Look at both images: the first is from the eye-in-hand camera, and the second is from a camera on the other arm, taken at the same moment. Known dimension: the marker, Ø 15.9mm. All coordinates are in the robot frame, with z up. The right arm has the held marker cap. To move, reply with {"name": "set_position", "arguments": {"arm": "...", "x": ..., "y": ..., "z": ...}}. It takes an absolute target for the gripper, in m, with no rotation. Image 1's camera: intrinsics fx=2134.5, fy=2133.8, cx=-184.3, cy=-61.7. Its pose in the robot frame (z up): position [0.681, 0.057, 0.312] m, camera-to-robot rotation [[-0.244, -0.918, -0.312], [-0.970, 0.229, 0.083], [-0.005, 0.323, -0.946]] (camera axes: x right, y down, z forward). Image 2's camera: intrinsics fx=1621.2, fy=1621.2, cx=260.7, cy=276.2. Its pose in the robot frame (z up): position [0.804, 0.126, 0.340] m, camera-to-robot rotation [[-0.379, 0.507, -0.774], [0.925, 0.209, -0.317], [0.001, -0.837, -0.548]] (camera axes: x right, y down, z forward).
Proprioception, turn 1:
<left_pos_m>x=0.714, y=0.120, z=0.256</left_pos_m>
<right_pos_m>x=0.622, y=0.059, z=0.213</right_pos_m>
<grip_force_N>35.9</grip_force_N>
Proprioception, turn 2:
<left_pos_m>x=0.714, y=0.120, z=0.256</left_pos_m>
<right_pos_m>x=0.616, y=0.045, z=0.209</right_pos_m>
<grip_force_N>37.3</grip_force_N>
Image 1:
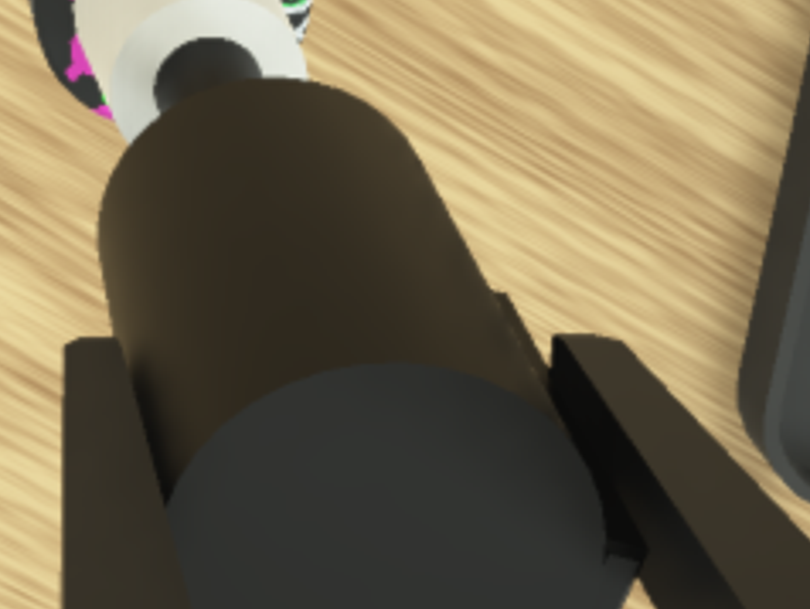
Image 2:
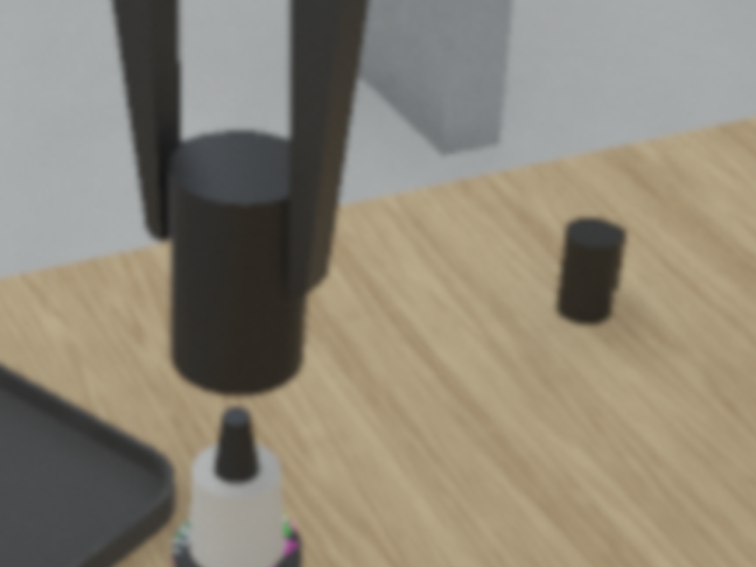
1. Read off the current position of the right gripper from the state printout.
x=0.616, y=0.045, z=0.209
